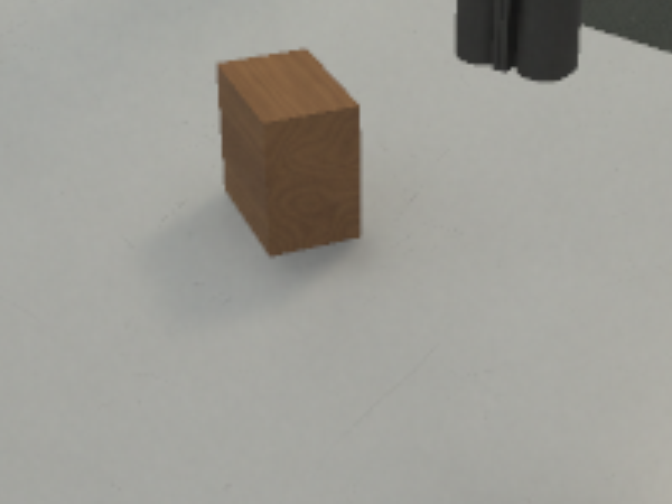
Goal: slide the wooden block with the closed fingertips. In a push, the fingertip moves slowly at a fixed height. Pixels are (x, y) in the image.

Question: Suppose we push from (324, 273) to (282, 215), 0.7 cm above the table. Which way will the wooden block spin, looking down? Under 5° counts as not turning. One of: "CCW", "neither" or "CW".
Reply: CW
